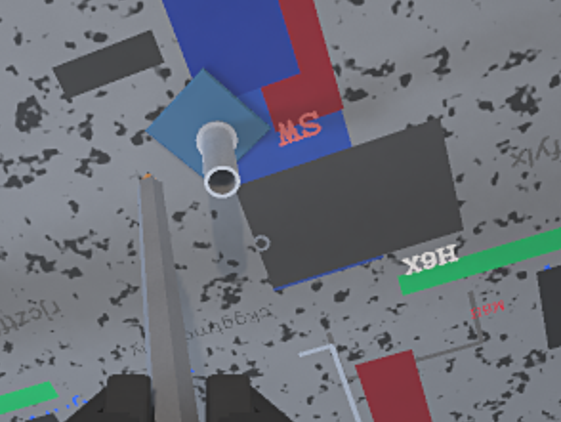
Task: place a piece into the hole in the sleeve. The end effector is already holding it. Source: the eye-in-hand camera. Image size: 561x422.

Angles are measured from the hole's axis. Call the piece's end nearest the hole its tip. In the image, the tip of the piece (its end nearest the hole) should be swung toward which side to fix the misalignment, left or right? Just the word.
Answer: right
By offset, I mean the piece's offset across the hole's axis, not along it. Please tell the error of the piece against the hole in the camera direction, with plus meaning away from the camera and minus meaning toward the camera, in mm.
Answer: -4.0 mm
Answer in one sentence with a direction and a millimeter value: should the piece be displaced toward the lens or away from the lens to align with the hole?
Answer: It should be displaced 4.0 mm away from the lens.
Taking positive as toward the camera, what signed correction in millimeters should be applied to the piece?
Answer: -4.0 mm
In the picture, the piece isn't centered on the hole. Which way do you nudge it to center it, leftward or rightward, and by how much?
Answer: Rightward, 25.5 mm
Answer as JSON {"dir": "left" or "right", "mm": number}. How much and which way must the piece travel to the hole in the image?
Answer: {"dir": "right", "mm": 25.5}
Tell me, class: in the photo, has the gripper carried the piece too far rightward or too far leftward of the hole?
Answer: It has carried it too far leftward.
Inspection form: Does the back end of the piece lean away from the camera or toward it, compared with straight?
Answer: The back end leans 5.9° toward the camera.
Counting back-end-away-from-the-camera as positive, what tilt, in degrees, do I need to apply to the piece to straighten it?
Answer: 5.9 degrees
